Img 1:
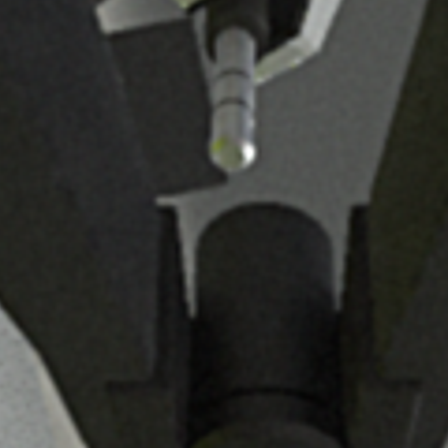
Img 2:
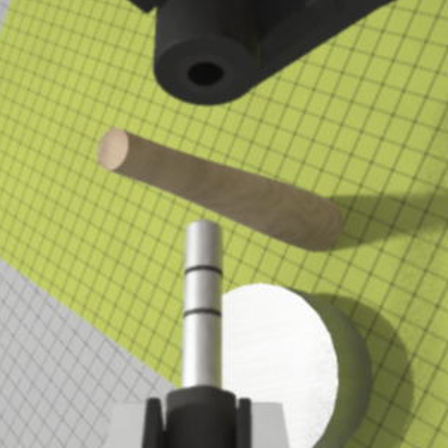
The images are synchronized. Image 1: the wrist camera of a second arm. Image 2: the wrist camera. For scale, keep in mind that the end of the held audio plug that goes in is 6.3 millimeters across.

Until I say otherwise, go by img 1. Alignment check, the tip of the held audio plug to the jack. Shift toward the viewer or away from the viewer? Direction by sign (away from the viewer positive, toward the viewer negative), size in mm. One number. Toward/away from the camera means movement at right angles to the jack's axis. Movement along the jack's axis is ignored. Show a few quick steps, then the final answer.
Img 1: tip at (231, 156), jack at (264, 256)
Img 2: tip at (204, 225), jack at (205, 74)
Let g be the gap along the axis, d the offset away from img 1's camera, and s the offset to the right in img 1
s ≈ -4.7 mm
In img 1 it looks 14.8 mm out along the axis: 0.67 g - 0.75 d - 0.02 s = 14.8
In img 2 it looks 24.8 mm out along the axis: 0.77 g + 0.45 d - 0.45 s = 24.8
Solving: g = 26.9 mm, d = 4.4 mm
=> -4.4
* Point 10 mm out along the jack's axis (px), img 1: (263, 207)
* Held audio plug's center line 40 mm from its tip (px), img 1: (236, 10)
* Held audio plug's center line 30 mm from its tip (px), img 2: (201, 396)
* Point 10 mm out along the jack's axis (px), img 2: (205, 120)
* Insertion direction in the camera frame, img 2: [0.00, -0.92, 0.39]
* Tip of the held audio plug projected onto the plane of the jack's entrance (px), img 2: (206, 97)
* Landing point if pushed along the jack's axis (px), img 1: (230, 280)

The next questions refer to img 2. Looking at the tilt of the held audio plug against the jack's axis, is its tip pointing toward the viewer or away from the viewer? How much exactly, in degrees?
Away, 1 degree

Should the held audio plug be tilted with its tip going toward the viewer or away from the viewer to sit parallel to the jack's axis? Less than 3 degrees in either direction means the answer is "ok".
ok
